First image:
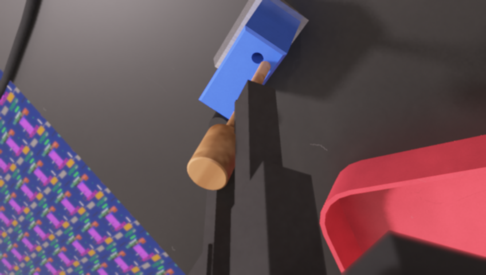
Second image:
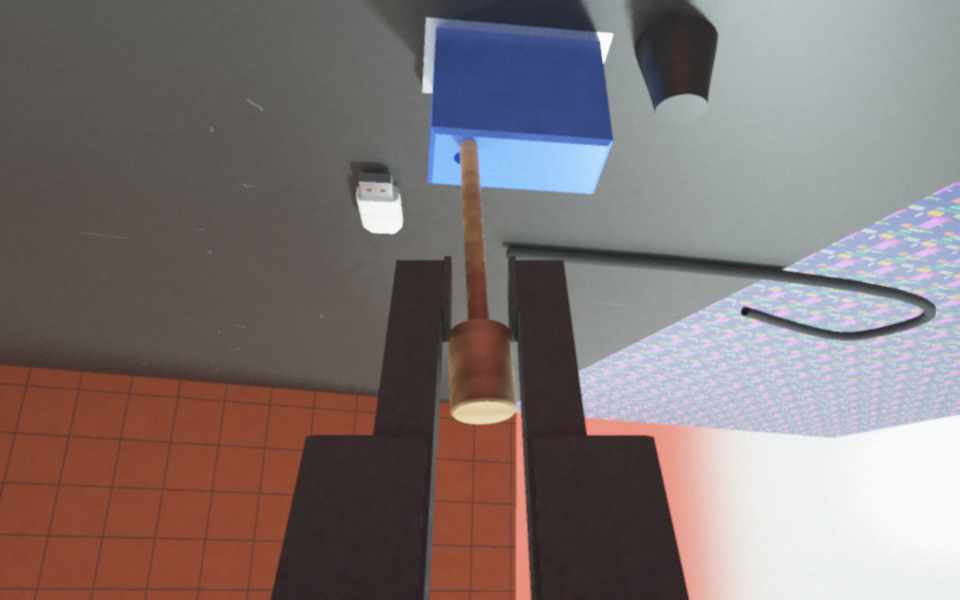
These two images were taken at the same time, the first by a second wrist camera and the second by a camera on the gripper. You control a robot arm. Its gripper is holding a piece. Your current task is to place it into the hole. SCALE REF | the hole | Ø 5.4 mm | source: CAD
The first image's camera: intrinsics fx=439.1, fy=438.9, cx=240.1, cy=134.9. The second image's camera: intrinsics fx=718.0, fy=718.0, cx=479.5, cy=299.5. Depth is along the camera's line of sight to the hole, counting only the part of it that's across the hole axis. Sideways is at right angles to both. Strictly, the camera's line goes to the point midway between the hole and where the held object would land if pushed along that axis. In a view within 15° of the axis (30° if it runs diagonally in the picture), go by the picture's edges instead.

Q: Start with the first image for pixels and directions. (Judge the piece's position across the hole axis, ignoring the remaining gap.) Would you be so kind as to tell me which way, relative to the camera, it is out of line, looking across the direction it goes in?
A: Away from the camera
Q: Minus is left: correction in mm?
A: -4.6 mm
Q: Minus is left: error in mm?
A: 4.6 mm
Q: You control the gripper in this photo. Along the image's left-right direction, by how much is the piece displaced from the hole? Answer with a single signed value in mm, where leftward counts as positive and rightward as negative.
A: -4.6 mm
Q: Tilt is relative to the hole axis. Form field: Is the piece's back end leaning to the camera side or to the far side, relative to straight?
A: The back end leans 3° to the far side.
